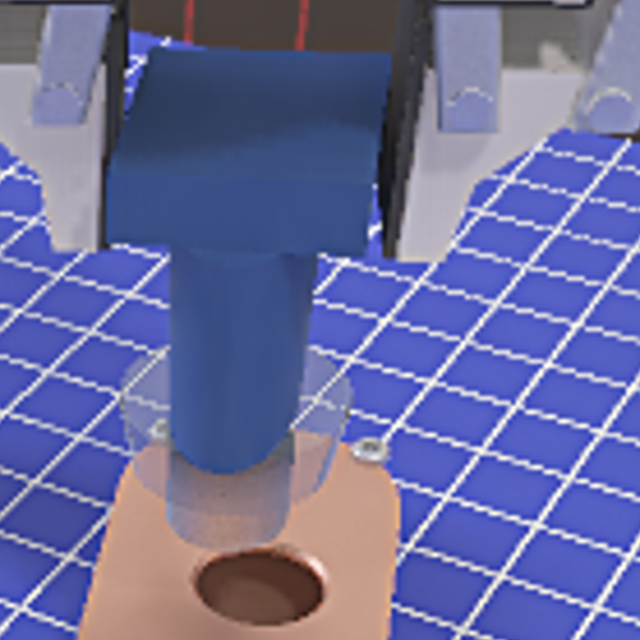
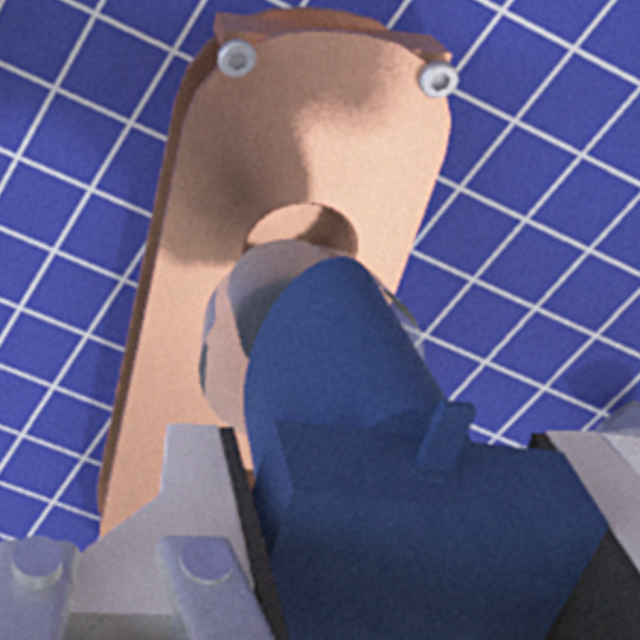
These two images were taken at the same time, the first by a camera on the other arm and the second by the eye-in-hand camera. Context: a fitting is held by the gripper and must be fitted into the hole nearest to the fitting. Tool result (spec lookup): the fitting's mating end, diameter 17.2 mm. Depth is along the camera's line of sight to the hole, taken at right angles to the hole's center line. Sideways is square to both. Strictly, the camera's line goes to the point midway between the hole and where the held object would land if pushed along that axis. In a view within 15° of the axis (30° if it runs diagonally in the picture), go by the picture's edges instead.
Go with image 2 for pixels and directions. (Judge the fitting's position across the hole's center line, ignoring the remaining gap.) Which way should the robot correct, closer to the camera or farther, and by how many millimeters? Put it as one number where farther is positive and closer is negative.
+3.6 mm
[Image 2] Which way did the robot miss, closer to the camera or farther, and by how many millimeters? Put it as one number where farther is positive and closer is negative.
-3.6 mm
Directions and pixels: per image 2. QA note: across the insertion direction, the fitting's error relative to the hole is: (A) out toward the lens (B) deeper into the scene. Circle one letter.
A
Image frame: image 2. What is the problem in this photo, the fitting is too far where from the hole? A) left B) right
A
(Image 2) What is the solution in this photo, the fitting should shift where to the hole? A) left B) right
B
